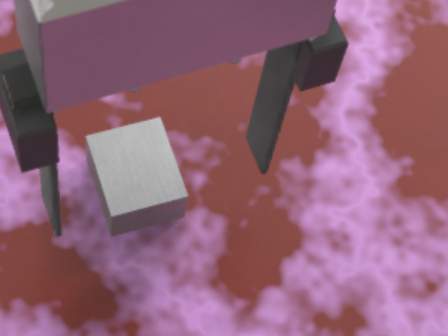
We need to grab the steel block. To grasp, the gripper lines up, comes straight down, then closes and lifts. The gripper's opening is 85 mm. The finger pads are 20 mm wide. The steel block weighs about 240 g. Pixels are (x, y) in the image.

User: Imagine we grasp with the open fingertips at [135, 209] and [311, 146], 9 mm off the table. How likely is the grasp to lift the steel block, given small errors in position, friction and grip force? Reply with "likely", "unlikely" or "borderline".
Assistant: unlikely
